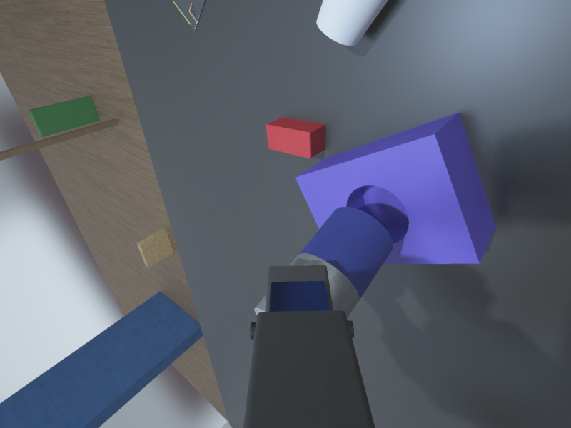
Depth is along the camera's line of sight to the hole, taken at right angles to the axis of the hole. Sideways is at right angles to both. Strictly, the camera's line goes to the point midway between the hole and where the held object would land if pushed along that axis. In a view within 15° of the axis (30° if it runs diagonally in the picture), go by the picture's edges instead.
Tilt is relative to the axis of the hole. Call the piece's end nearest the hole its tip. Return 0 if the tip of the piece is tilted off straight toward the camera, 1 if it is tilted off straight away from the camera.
0
